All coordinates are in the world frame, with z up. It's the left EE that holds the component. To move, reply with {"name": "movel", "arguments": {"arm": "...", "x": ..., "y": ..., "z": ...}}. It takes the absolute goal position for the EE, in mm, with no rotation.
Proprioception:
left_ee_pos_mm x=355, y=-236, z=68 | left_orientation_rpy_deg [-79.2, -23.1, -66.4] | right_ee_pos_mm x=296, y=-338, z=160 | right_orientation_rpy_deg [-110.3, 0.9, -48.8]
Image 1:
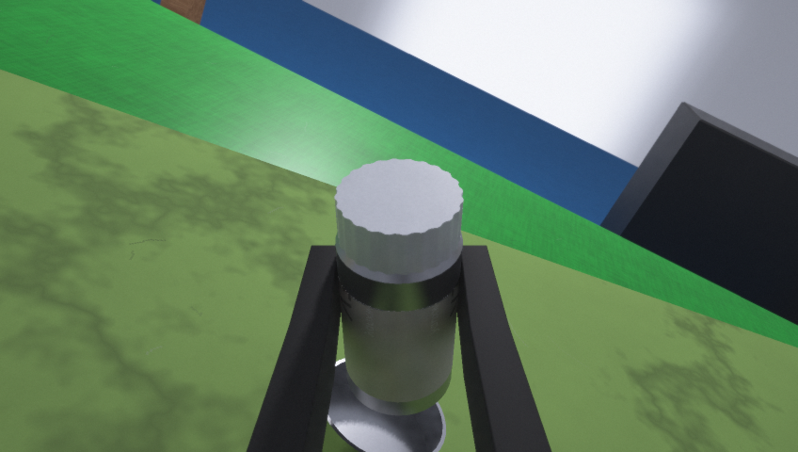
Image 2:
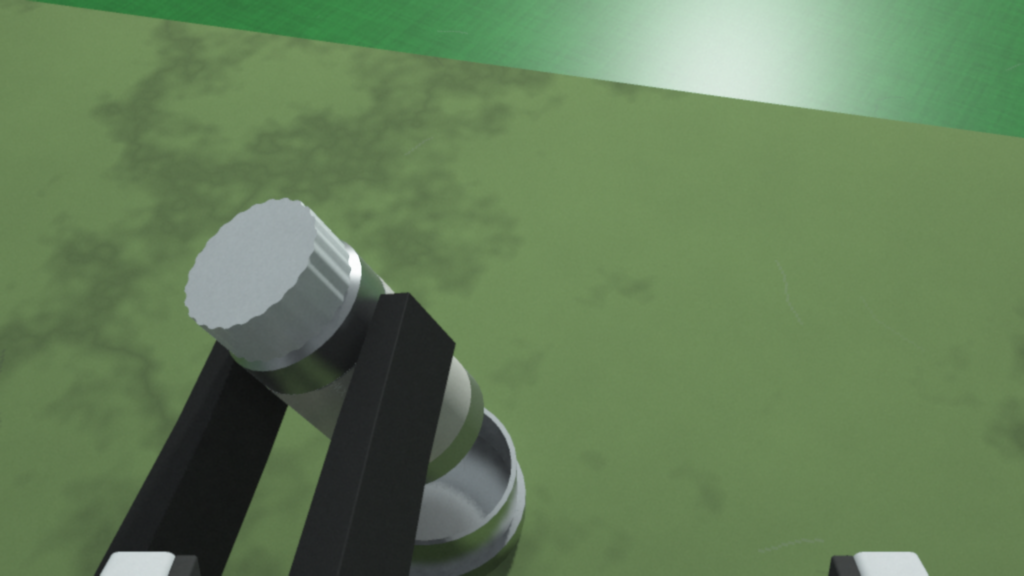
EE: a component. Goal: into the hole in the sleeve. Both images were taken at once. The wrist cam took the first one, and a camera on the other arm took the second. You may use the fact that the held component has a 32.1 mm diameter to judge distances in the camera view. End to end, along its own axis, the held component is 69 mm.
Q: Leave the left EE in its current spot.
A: {"name": "movel", "arguments": {"arm": "left", "x": 355, "y": -236, "z": 68}}
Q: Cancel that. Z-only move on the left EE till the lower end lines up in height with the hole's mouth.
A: {"name": "movel", "arguments": {"arm": "left", "x": 355, "y": -236, "z": 56}}
